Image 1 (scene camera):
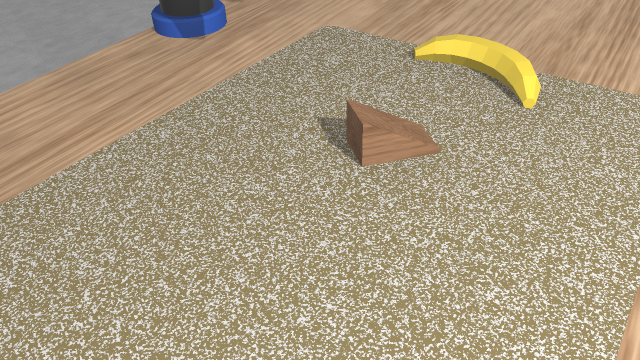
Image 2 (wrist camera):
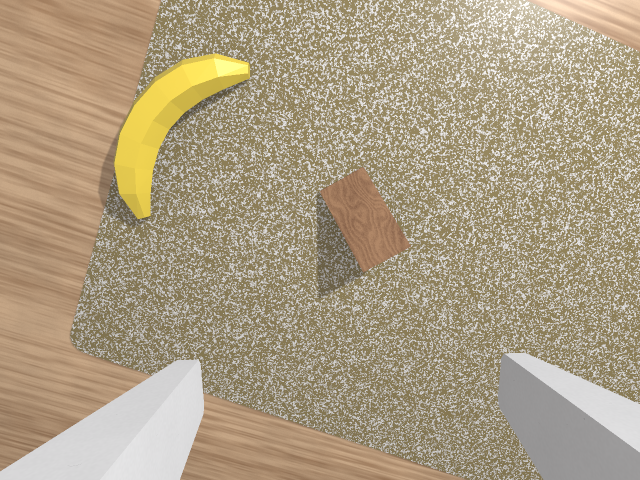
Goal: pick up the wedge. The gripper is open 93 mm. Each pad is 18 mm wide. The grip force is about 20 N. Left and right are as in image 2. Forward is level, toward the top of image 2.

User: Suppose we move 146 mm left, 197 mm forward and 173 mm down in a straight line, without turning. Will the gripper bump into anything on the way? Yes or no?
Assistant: No
